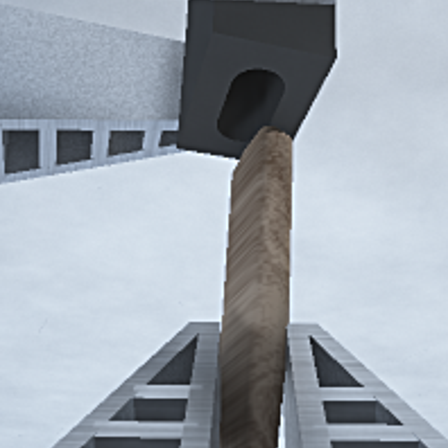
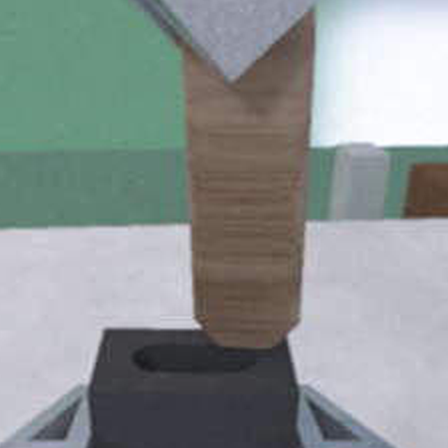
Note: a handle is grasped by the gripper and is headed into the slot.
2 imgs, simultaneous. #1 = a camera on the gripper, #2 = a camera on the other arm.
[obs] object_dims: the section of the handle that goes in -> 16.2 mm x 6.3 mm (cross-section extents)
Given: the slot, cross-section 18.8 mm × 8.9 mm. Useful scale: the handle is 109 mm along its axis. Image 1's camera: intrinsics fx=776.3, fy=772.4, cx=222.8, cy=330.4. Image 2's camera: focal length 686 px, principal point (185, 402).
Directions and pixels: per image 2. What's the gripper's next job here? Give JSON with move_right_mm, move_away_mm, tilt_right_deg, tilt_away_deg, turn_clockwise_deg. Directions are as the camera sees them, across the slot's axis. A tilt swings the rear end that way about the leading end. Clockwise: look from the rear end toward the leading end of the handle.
{"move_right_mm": -7.8, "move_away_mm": -4.8, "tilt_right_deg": 2, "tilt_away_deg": 2, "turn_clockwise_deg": -11}

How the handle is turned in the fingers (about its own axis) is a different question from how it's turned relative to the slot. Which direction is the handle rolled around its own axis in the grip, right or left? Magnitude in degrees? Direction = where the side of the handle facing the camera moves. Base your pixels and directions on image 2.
26° left

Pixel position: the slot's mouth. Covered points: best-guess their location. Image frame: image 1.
(249, 107)

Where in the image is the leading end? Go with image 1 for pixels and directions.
(262, 142)

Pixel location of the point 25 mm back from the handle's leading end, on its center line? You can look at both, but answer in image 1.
(256, 262)

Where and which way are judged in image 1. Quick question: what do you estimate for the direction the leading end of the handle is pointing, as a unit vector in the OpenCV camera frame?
[0.06, -0.90, 0.44]

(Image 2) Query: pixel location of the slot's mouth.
(194, 358)

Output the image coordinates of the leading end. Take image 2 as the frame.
(246, 341)

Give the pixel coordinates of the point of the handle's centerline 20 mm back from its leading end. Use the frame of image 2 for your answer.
(246, 215)

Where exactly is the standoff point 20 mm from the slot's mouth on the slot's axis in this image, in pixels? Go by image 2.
(194, 228)

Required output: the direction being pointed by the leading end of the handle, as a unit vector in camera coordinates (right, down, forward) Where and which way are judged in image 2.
[0.05, 0.82, 0.57]

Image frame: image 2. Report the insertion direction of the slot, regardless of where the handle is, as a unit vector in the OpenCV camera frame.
[0.00, 0.84, 0.55]

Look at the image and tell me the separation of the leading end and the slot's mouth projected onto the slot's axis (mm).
0.5

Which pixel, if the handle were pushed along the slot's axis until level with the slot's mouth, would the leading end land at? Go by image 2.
(246, 344)

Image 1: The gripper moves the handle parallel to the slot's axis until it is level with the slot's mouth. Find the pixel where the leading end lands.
(262, 140)
